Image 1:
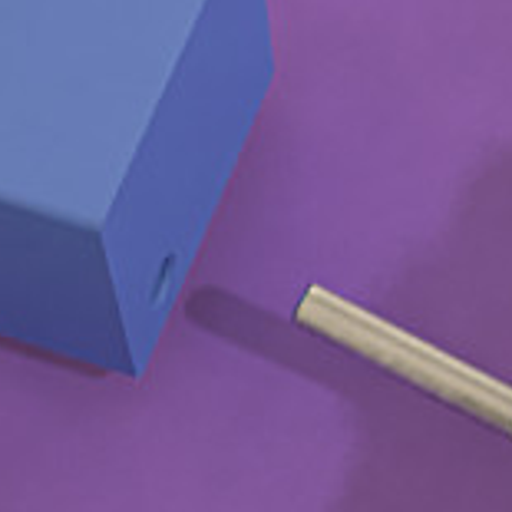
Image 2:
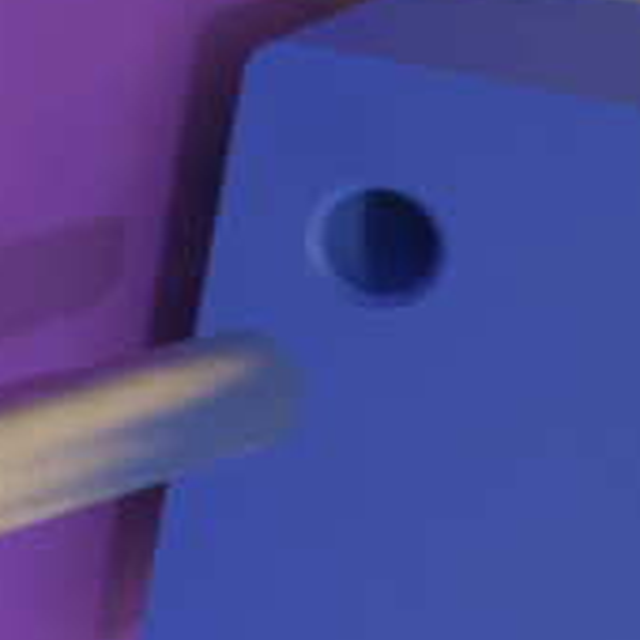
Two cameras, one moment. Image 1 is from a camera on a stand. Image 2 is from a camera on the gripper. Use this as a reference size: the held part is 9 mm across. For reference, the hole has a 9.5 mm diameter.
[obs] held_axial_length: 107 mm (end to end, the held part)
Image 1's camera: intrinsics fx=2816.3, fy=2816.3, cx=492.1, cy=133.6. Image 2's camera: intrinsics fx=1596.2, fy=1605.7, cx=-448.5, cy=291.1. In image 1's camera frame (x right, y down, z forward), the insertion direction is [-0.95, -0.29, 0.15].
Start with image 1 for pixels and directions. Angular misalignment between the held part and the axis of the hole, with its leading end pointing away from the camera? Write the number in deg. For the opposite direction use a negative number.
-4
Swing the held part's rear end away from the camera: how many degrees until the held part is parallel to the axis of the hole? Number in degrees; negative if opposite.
-4
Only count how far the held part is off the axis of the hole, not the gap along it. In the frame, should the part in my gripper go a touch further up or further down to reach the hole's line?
down
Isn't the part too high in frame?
Yes
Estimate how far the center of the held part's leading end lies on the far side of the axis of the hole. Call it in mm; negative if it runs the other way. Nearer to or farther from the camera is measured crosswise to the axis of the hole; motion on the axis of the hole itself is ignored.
0.5
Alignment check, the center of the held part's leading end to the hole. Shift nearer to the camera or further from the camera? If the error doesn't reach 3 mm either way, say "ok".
ok
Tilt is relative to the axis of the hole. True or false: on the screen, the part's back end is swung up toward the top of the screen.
False
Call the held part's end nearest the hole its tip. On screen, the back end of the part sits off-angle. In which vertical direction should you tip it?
Up
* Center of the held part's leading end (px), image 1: [300, 302]
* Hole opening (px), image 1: [163, 281]
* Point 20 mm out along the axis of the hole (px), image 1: [263, 313]
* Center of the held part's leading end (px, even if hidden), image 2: [249, 387]
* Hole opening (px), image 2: [373, 245]
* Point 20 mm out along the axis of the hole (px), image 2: [276, 311]
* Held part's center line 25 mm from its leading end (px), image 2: [52, 443]
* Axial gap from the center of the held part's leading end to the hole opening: 25.9 mm
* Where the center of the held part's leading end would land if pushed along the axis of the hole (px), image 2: [377, 292]
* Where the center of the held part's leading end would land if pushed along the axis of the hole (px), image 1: [170, 260]
